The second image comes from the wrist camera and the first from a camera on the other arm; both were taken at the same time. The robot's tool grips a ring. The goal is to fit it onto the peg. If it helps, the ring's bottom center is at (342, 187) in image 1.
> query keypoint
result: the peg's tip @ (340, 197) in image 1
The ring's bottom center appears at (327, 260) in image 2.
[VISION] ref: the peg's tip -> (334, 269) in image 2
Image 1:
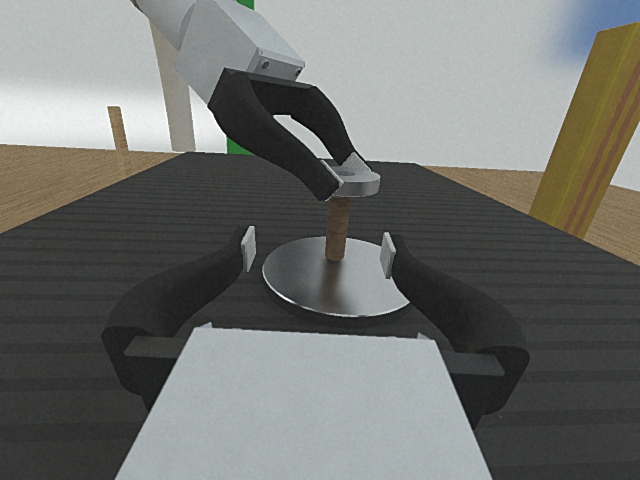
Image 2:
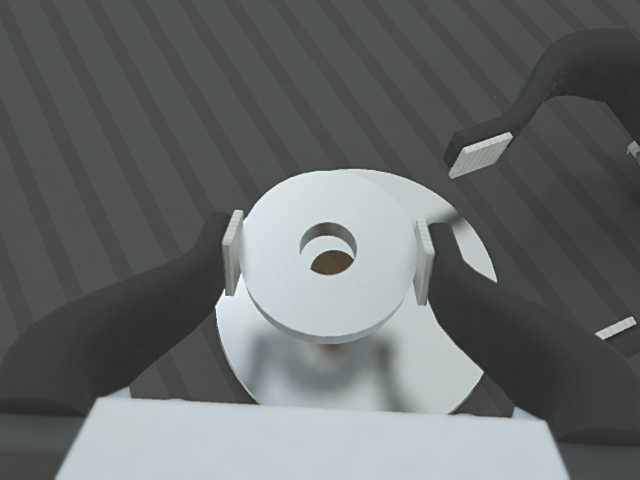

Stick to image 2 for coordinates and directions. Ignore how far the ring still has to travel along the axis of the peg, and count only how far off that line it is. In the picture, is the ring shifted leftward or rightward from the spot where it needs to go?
It's shifted leftward.
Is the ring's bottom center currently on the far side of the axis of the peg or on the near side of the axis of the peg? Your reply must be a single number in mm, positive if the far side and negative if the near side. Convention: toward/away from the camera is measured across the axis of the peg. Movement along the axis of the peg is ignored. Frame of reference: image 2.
0.1
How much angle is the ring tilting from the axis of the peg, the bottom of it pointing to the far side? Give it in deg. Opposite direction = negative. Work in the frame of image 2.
0
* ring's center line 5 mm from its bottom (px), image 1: (343, 178)
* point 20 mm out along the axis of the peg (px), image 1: (343, 164)
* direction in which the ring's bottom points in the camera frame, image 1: [-0.06, 0.91, 0.42]
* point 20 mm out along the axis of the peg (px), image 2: (337, 239)
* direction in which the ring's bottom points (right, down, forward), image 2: [-0.01, 0.40, 0.92]
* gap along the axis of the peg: 6.1 mm
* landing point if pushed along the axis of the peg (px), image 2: (326, 269)
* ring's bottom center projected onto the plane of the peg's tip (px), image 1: (341, 196)
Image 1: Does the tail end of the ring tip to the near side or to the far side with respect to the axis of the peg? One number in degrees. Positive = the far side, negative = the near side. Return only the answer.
0
